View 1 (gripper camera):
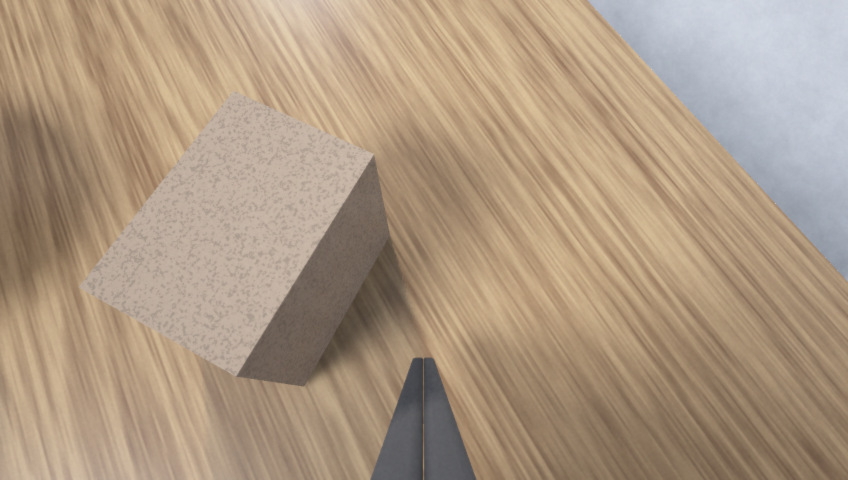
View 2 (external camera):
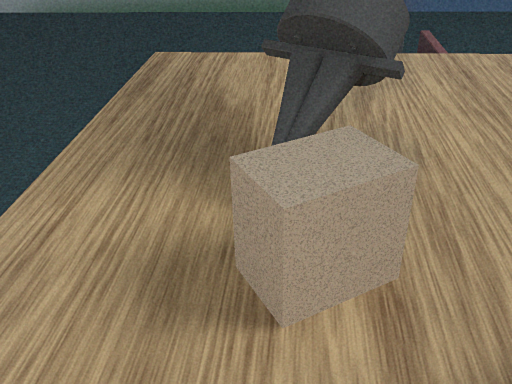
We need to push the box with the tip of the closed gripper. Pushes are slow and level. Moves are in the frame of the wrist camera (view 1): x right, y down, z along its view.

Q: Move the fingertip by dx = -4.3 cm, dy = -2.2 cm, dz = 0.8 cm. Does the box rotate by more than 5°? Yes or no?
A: Yes

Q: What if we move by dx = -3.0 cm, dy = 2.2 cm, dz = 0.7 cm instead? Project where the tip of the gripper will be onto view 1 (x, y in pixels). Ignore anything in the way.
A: (330, 425)

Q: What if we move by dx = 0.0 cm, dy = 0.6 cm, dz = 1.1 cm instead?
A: (423, 374)
